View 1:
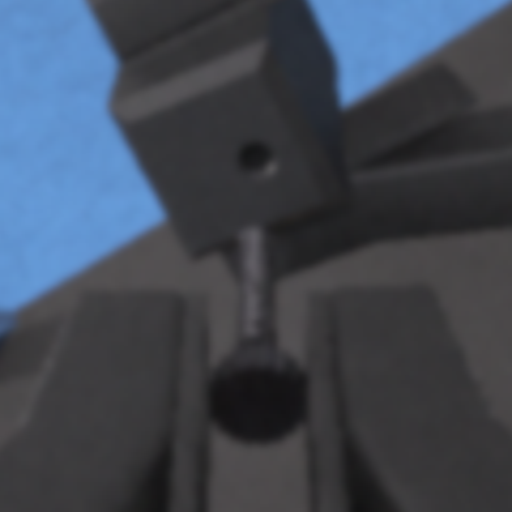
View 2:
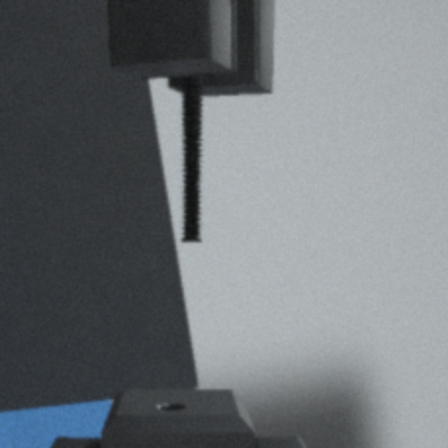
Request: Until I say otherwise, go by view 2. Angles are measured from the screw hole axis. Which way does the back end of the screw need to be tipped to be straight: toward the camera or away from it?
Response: The back end needs to be tipped away from the camera.
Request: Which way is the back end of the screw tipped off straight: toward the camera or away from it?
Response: The back end is tipped toward the camera.
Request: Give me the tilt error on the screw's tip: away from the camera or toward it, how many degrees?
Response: Away from the camera, 2°
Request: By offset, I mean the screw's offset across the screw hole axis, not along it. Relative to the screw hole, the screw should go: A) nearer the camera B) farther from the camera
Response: B
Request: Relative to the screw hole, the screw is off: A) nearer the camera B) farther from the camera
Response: A
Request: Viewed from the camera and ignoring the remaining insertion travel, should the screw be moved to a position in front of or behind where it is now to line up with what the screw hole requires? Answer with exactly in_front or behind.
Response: behind
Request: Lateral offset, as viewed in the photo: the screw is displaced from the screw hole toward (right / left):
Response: Right
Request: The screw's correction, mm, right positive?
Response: -2.6 mm
